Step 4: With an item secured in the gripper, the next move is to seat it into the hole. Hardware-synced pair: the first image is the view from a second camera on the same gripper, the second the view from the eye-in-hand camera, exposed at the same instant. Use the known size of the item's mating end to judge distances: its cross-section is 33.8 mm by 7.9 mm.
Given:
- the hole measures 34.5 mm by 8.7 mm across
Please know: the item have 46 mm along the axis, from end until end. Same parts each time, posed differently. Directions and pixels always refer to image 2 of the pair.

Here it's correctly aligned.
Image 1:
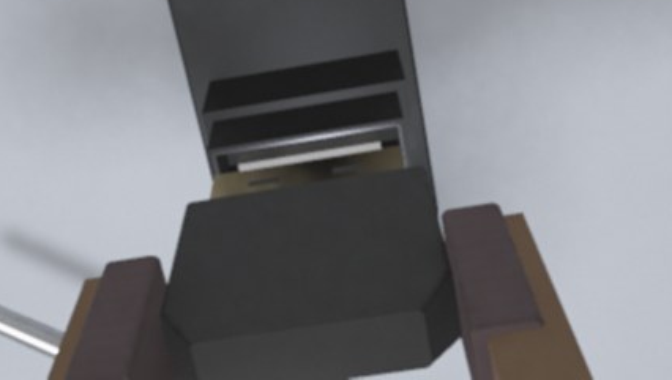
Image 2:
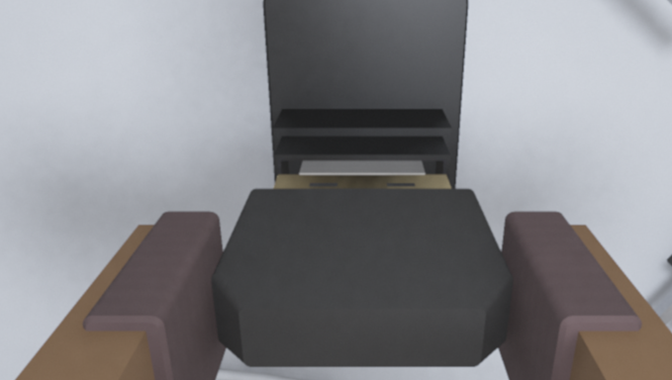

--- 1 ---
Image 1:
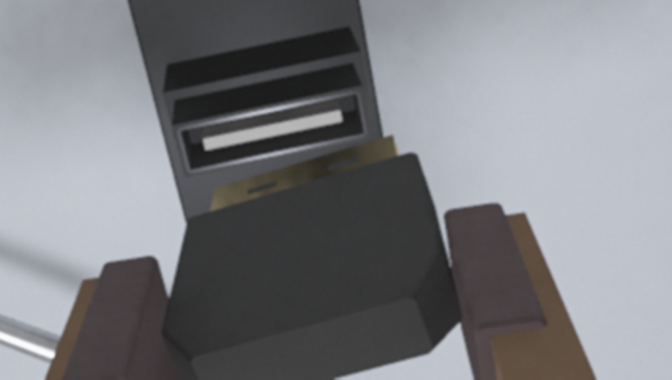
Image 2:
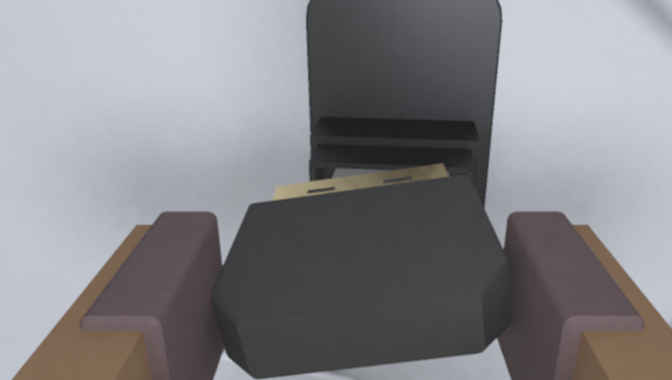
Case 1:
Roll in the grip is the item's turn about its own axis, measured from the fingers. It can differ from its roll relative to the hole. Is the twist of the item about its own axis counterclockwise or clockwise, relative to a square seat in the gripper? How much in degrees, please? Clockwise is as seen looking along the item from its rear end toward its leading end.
counterclockwise, 8°
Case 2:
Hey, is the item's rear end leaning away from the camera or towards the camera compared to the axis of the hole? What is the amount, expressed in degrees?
towards, 1°
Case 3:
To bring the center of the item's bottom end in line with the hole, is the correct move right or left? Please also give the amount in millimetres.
right, 5.7 mm
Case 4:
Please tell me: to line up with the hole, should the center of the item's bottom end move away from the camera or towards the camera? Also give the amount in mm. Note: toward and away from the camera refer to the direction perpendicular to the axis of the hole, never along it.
away, 3.7 mm
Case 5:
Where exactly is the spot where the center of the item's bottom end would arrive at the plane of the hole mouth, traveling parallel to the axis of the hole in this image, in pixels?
(367, 168)

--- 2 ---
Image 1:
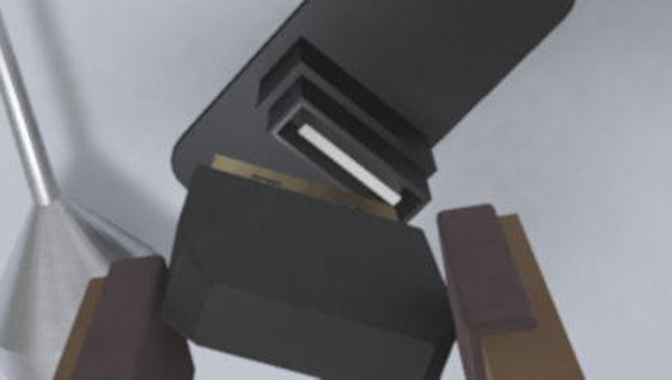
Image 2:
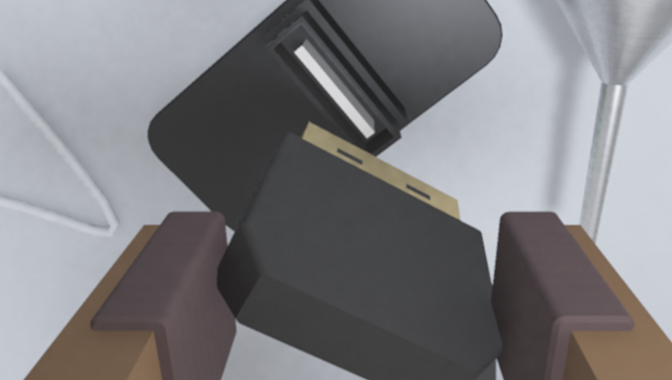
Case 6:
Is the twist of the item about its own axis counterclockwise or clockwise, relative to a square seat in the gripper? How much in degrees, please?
clockwise, 29°
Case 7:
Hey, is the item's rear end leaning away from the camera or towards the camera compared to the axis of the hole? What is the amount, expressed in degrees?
away, 7°
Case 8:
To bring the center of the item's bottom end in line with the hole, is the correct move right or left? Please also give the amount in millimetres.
left, 9.6 mm
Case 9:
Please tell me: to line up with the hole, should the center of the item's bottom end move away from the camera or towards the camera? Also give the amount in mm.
towards, 9.7 mm
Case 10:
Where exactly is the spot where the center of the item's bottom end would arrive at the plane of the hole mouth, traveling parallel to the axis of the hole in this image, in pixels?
(373, 134)
